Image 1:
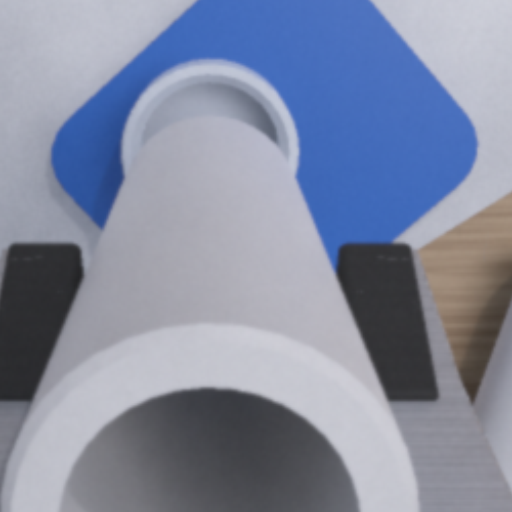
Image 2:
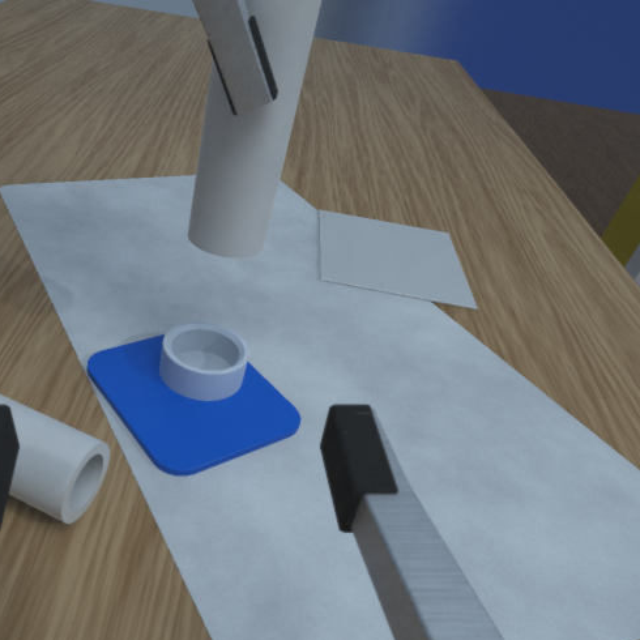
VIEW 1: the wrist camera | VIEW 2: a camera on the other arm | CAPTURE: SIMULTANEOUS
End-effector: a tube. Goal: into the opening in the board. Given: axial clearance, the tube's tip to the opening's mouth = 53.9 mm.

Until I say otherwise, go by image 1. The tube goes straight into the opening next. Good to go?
Yes. It's lined up and straight, so slide it straight in.
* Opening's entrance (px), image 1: (210, 154)
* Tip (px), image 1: (209, 203)
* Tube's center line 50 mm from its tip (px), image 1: (209, 282)
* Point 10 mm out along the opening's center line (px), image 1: (210, 161)
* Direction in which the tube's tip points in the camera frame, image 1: [0.00, -0.22, 0.97]
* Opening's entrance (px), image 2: (206, 345)
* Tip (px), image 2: (226, 238)
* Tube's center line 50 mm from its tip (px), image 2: (250, 108)
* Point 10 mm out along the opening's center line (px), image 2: (209, 328)
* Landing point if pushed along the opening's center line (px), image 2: (206, 345)
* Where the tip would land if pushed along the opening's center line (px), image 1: (209, 154)
